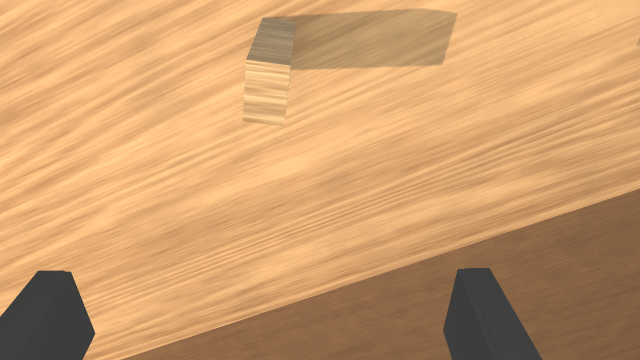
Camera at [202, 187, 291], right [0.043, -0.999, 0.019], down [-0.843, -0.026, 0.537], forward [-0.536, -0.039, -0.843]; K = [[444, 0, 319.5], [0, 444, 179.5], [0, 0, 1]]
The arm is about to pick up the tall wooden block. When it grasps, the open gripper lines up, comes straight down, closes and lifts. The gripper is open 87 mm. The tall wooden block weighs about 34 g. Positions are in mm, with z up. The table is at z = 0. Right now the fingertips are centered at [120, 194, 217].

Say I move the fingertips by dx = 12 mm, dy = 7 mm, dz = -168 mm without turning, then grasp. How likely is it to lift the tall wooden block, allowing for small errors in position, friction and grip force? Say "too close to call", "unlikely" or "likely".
likely

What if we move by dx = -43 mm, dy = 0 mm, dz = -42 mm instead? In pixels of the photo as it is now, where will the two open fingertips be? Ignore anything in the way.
[161, 295] and [396, 293]

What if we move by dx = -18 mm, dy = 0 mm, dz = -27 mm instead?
[136, 276] and [415, 275]

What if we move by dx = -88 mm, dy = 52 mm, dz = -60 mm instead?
[70, 335] and [263, 333]

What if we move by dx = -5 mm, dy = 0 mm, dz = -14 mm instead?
[110, 277] and [432, 275]

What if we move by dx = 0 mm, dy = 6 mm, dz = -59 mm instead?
[138, 172] and [386, 172]

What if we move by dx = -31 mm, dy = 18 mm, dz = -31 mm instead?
[92, 295] and [354, 293]
